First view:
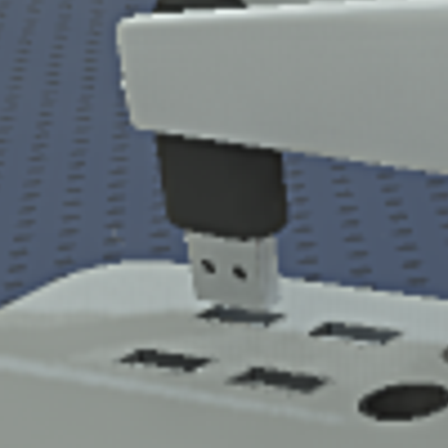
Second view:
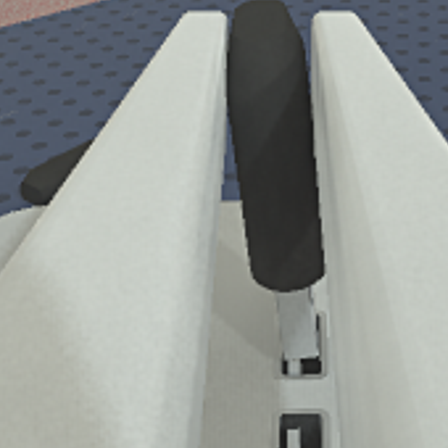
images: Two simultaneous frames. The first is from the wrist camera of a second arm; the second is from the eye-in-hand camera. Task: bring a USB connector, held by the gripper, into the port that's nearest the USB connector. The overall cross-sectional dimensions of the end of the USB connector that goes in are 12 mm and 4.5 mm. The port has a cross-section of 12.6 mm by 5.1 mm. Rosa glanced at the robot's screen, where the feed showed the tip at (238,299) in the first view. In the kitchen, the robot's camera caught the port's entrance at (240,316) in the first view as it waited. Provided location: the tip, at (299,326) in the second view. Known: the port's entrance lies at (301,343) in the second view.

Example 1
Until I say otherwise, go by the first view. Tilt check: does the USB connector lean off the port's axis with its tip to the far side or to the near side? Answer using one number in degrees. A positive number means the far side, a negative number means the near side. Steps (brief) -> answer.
If it were straight, the USB connector would be seen about 70° from end-on
It's seen about 64° from end-on
Its back end leans 70 - 64 = 6° to the near side, so its tip points to the far side
Final answer: 6
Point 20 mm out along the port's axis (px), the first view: (220,180)
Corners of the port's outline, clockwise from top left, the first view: (193,317), (216,304), (287,315), (265,328)
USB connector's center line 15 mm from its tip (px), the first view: (225,201)
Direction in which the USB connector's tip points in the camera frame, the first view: [0.09, 0.89, 0.44]
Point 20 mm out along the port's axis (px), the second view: (295,203)
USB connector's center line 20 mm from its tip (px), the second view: (282,193)
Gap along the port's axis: 2.5 mm
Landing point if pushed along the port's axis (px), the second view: (300,344)
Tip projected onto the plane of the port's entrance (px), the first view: (240,316)
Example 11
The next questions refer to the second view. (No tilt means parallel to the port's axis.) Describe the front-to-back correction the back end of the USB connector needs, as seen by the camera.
Leaning away from the camera
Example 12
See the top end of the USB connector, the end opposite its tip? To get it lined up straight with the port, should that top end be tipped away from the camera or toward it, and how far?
Away from the camera, 4 degrees.
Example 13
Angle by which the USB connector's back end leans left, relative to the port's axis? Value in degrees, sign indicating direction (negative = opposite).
4
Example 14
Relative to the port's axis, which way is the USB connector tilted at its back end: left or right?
Left
